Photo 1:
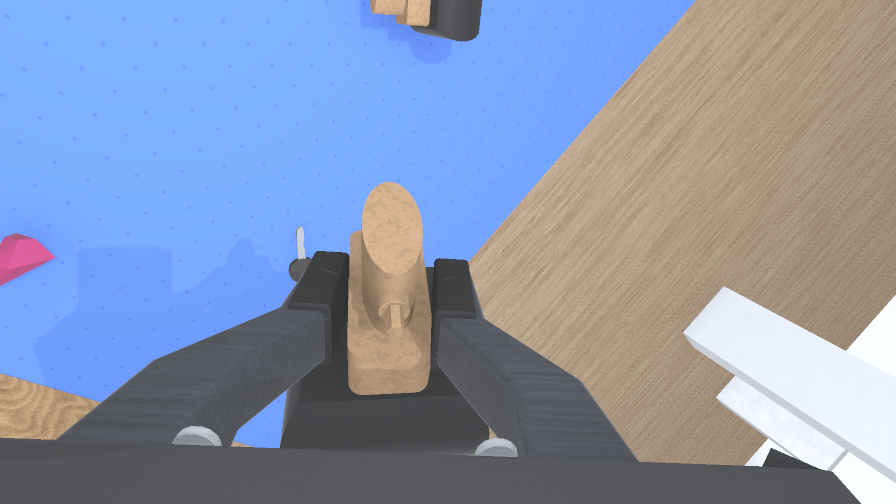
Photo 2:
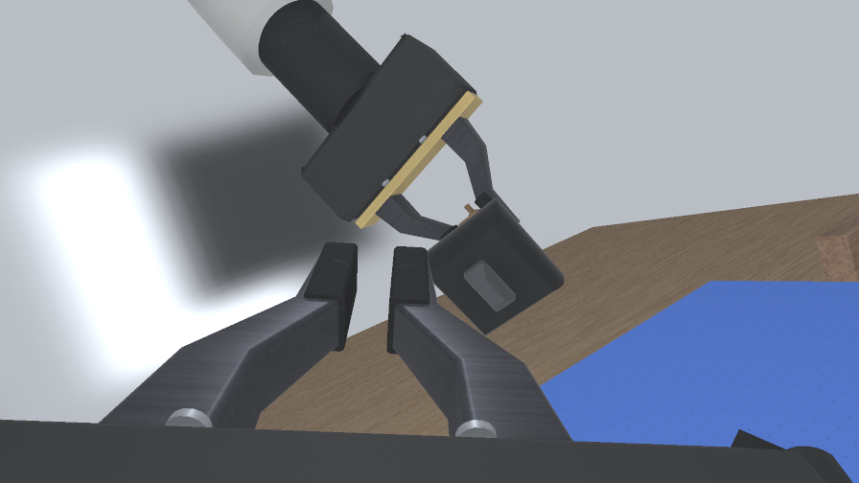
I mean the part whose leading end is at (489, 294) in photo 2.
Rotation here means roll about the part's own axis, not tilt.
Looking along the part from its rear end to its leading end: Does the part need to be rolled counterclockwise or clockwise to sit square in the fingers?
Clockwise
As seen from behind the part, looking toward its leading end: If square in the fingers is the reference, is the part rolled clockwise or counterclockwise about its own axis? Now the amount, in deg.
7 deg counterclockwise
